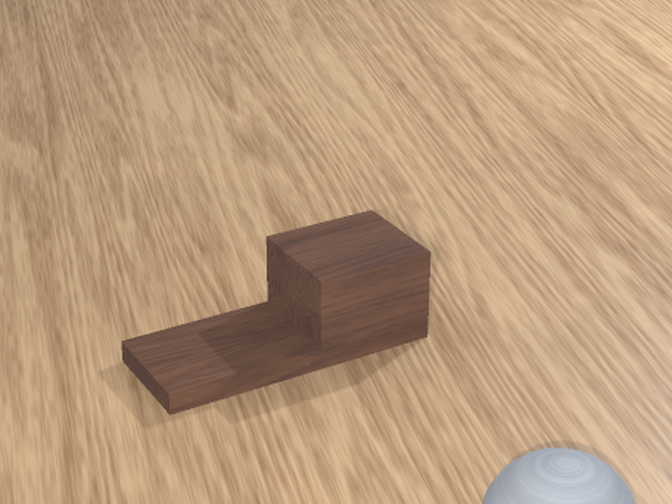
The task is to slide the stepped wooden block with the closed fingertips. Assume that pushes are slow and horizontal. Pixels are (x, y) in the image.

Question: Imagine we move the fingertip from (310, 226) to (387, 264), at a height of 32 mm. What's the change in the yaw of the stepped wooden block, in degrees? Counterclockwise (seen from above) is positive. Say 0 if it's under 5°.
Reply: -29
